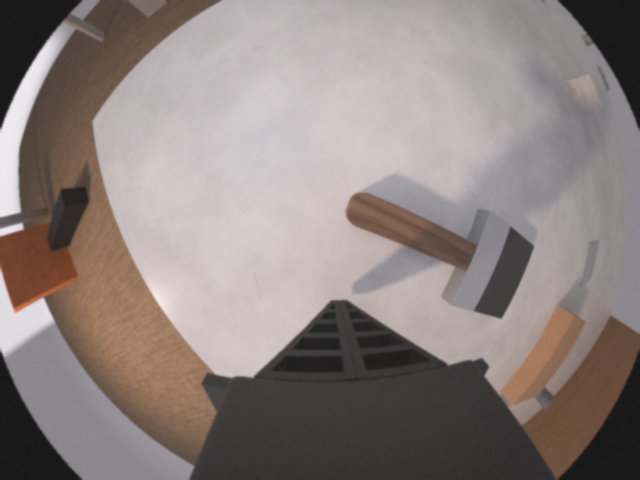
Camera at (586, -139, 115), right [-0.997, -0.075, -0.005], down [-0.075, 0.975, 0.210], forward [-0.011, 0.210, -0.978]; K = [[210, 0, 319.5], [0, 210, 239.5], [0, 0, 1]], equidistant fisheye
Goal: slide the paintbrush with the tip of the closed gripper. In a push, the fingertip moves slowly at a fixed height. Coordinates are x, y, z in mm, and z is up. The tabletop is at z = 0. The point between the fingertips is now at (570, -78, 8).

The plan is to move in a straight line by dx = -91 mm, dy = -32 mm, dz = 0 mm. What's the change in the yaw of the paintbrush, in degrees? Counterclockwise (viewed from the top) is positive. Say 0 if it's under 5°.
0

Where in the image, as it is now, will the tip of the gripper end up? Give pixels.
(476, 261)

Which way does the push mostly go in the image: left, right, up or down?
right

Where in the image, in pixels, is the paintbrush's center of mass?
(476, 260)
